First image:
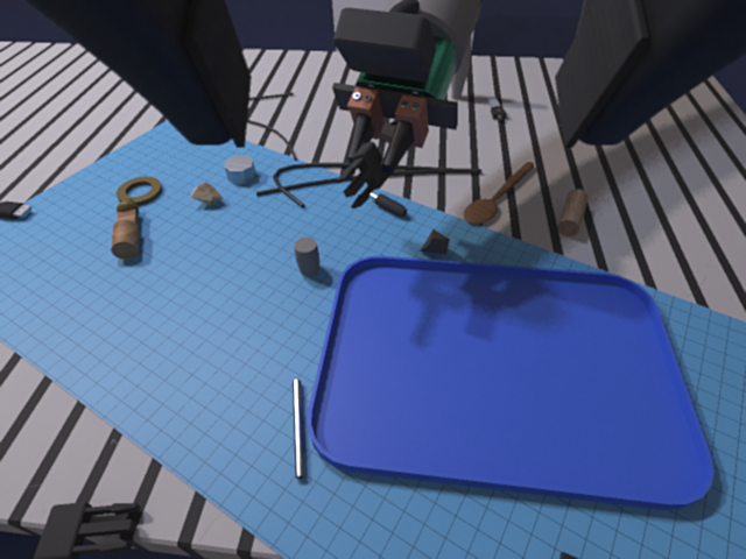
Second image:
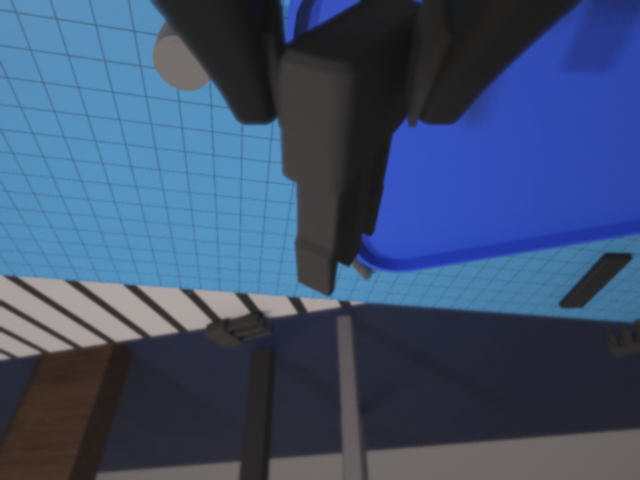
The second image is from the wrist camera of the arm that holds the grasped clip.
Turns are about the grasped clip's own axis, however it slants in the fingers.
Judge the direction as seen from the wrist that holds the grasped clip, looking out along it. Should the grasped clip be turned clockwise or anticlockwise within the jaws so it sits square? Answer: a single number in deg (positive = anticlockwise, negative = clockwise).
30.0
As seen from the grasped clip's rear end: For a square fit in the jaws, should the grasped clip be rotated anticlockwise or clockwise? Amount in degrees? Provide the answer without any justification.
anticlockwise, 30.0°
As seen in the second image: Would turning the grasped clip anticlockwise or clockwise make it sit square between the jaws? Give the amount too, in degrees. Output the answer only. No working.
anticlockwise, 30.0°
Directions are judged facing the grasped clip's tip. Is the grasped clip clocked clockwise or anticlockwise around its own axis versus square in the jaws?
anticlockwise
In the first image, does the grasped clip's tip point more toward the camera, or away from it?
toward
